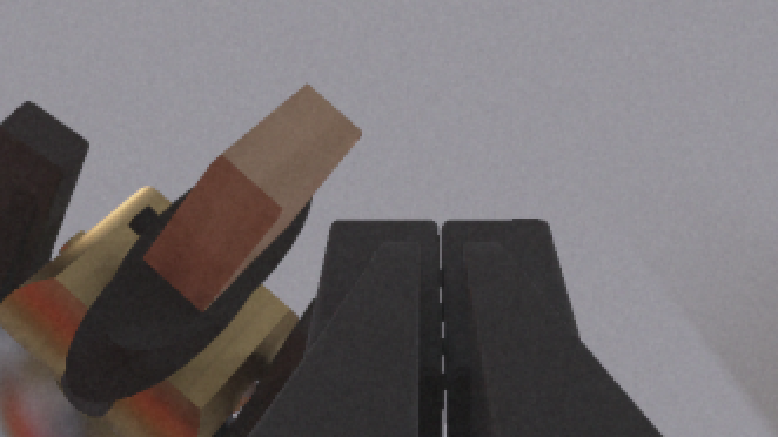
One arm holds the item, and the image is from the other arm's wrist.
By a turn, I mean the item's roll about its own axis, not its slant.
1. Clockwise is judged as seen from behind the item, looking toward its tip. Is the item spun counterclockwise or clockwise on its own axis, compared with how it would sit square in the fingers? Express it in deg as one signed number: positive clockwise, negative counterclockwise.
-4
